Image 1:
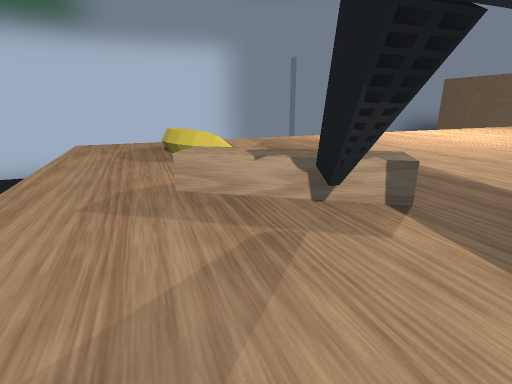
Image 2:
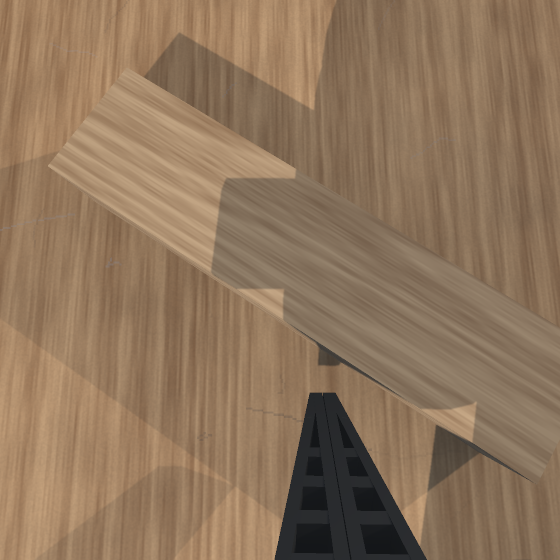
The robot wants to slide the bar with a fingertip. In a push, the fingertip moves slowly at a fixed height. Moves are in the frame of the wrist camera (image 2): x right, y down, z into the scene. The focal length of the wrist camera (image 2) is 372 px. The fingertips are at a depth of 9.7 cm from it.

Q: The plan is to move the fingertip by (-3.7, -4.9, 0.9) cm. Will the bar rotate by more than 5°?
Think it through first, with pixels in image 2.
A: The push goes from (321, 418) to (185, 234).
In image 2, it goes mostly up.
The center of mass is at (308, 265). Projected to the push's height, it's at (309, 260).
The push's line passes left of the center of mass.
Pushing up, left of the center of mass, turns it clockwise.
Answer: Yes
